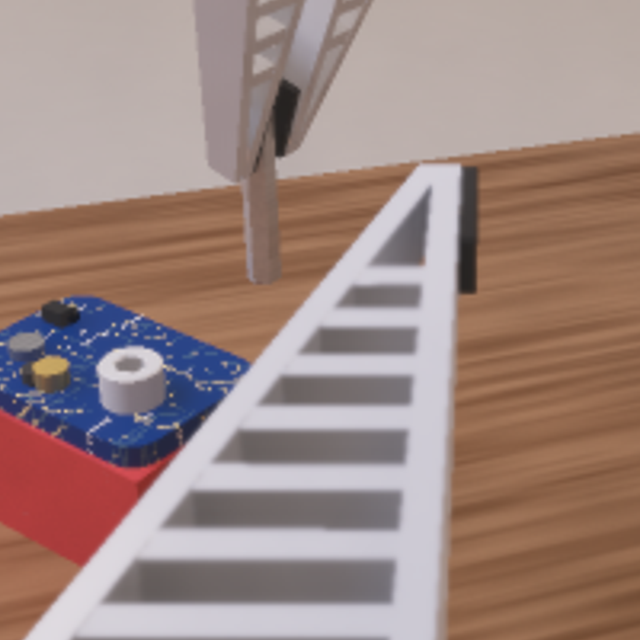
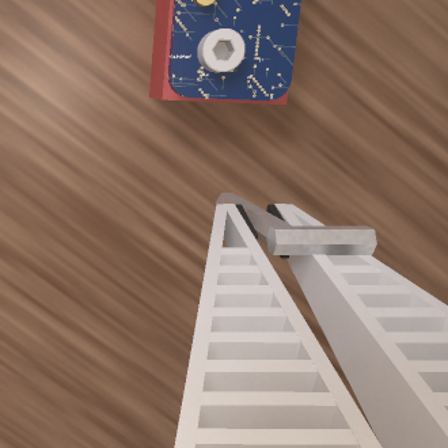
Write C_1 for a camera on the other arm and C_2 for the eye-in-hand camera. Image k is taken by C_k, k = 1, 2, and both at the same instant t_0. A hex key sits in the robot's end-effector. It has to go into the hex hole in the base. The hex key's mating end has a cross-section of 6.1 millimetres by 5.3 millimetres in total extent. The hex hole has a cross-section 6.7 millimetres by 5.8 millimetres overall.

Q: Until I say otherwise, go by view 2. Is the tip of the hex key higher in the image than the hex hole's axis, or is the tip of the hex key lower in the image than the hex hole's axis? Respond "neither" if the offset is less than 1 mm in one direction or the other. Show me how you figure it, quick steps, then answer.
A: Tip at (226, 202), hex hole at (224, 50)
Gap along the axis ≈ 35.6 mm
Pushed straight in, it lands at (197, 182)
Its miss has a component of 131.8 px toward the bottom of the picture
Scale that way ≈ 3.2 px/mm
Offset = 131.8 / 3.2 = 41.2 mm
So: Lower
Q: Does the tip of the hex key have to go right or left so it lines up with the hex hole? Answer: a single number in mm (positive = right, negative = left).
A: 6.2
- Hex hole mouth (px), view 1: (130, 363)
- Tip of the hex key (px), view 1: (264, 278)
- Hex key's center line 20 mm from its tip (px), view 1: (258, 177)
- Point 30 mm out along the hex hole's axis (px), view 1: (119, 233)
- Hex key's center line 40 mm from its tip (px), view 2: (275, 233)
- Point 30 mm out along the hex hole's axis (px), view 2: (253, 45)
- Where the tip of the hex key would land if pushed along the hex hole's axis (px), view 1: (270, 442)
